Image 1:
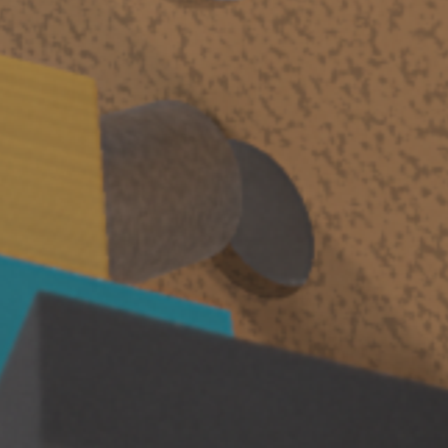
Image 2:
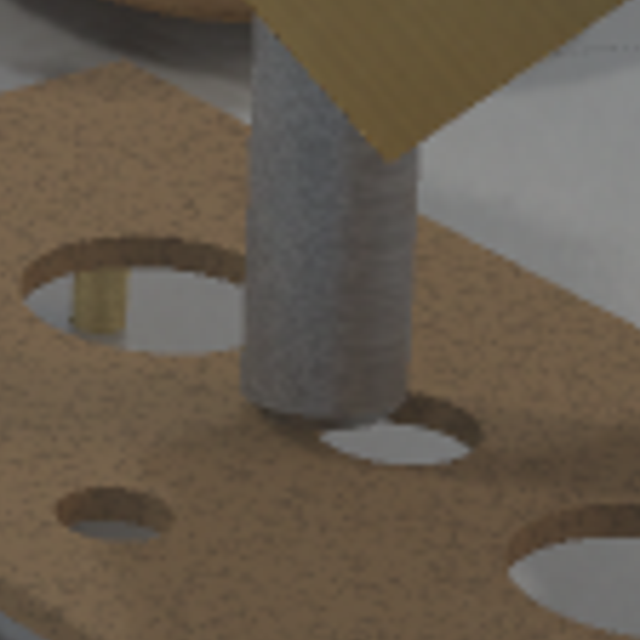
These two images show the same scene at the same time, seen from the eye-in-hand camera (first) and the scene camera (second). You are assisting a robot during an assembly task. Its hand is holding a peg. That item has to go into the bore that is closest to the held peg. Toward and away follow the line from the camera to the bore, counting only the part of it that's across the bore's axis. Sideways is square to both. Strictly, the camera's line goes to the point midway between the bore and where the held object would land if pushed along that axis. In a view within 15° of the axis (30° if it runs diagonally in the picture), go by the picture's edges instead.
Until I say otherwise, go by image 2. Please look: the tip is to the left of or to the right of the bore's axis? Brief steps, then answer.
Tip at [323, 412], bore at [397, 427]
Gap along the axis ≈ 0.9 mm
Pushed straight in, it lands at [322, 423]
Its miss has a component of 75.1 px to the left
Scale that way ≈ 12.76 px/mm
Offset = 75.1 / 12.76 = 5.9 mm
Answer: Left
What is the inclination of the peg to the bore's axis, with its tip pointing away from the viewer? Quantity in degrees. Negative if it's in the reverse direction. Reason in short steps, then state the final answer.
If it were straight, the peg would be seen about 64° from end-on
It's seen about 73° from end-on
Its rear end leans 73 - 64 = 9° away from the viewer, so its tip points toward the viewer
Answer: -9
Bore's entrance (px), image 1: [249, 218]
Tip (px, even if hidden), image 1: [191, 175]
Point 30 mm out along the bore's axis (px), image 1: [1, 361]
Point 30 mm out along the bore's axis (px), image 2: [433, 87]
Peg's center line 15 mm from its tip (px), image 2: [330, 234]
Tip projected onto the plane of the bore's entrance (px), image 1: [198, 171]
